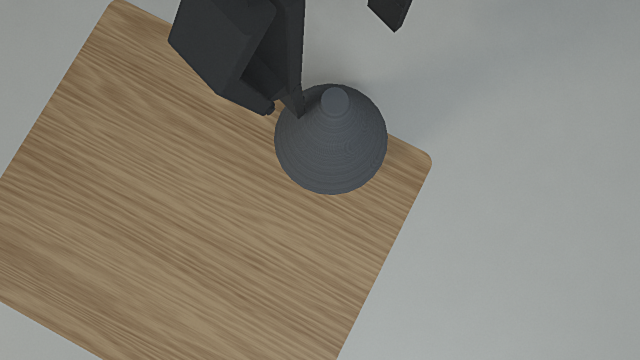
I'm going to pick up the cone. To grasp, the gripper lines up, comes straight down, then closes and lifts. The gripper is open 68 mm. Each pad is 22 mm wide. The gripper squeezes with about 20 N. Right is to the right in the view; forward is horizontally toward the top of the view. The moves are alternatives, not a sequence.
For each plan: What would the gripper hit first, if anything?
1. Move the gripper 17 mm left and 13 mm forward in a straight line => Nothing
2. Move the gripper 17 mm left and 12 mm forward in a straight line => Nothing
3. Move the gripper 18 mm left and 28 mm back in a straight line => Nothing
